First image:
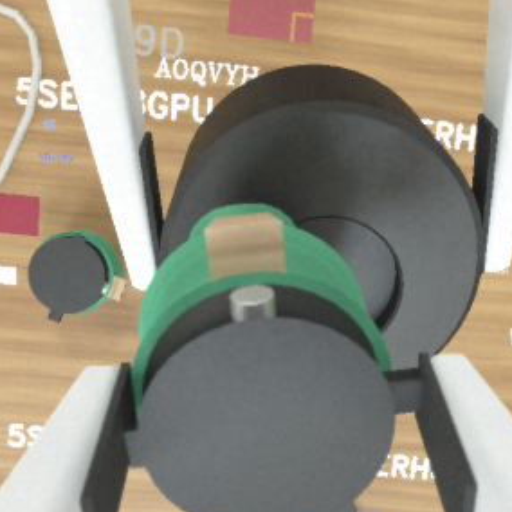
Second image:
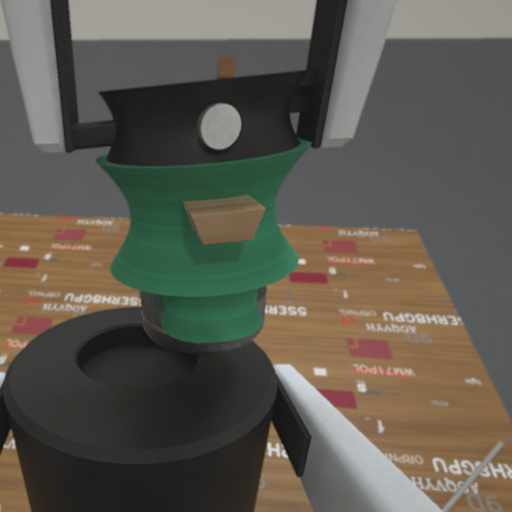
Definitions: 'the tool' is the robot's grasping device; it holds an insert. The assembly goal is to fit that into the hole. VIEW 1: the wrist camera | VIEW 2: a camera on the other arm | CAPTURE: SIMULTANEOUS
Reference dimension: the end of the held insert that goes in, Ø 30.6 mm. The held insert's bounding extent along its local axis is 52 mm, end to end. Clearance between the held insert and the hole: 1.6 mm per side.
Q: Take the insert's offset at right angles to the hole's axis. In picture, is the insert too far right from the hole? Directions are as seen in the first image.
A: No
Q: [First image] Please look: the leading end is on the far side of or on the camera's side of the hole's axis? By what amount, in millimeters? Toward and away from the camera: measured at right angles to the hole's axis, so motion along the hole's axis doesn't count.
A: 5.7 mm to the camera's side
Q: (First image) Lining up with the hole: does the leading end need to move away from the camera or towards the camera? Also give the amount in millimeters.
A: 5.7 mm away
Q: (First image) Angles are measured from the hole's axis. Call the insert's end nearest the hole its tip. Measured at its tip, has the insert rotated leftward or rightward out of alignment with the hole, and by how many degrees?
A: Leftward, 4°
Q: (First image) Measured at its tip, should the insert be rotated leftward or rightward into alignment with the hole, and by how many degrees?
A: Rightward, 4°
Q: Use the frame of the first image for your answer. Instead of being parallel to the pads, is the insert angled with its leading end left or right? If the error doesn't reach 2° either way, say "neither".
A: Left
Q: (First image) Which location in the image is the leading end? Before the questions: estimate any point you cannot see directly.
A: (248, 292)
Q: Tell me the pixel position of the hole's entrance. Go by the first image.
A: (325, 290)
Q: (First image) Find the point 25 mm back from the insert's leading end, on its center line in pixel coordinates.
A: (256, 348)
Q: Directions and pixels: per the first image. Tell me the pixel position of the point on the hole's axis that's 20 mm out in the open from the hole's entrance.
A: (332, 330)
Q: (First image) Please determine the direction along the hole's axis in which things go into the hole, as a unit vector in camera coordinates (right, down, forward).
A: [-0.03, -0.48, 0.87]
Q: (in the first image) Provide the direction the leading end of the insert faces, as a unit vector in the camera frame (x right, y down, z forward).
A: [-0.10, -0.48, 0.87]
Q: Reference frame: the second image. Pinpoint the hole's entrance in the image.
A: (137, 351)
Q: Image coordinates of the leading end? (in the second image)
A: (202, 324)
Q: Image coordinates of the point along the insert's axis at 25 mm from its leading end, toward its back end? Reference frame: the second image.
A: (201, 226)
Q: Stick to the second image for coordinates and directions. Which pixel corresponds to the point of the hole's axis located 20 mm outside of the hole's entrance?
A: (135, 284)
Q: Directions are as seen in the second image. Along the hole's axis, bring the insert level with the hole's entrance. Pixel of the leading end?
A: (200, 360)
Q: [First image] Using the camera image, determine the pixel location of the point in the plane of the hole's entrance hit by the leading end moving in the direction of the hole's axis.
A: (249, 272)
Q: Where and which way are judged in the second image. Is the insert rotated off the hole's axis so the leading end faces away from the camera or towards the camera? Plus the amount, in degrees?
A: 0°
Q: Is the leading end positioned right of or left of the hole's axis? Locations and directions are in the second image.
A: Right
